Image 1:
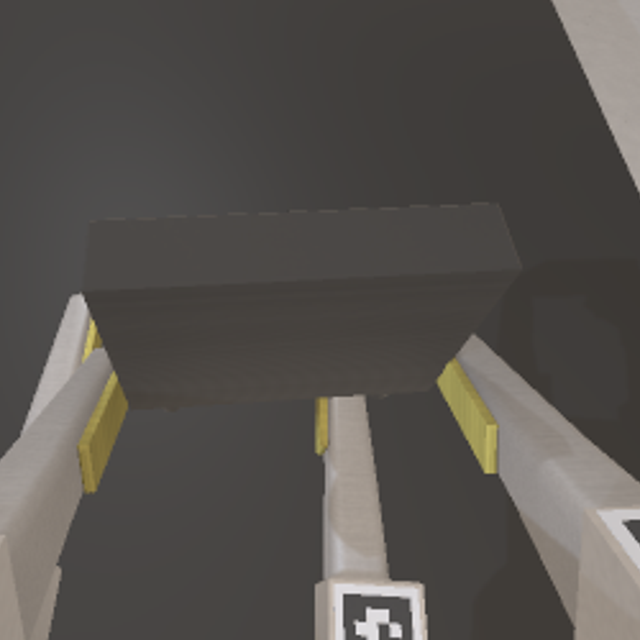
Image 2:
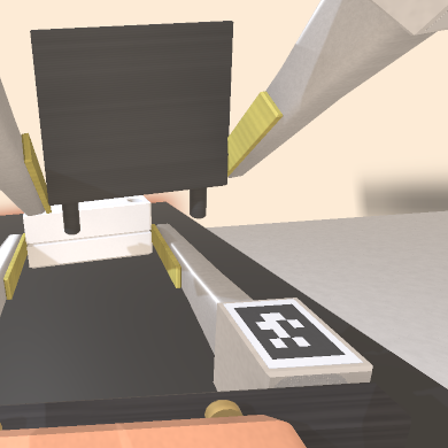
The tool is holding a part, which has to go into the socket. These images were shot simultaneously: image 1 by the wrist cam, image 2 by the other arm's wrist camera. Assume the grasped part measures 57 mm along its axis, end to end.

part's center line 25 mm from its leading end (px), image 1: (284, 344)
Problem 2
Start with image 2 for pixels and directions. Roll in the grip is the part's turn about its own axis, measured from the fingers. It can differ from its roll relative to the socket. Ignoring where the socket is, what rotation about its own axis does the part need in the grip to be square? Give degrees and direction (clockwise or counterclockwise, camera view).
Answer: 2.4° clockwise
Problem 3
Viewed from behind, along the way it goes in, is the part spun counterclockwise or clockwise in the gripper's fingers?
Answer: counterclockwise
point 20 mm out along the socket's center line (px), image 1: (208, 226)
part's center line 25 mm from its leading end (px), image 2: (134, 146)
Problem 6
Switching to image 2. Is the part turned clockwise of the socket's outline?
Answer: No.
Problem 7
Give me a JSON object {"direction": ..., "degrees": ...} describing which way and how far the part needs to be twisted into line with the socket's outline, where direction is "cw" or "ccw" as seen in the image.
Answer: {"direction": "cw", "degrees": 2.0}
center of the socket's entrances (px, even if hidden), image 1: (210, 274)
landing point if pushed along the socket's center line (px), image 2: (136, 228)
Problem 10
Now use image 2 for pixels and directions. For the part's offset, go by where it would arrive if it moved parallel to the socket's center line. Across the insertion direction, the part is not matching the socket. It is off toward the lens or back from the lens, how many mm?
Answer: Toward the lens, 26 mm.
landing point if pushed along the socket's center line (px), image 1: (275, 396)
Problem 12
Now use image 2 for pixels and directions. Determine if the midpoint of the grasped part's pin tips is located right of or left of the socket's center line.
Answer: right
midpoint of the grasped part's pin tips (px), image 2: (136, 224)
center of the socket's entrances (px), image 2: (86, 204)
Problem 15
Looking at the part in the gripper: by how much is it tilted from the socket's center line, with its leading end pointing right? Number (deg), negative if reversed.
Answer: 0.0
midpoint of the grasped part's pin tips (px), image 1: (275, 393)
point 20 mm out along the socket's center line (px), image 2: (82, 157)
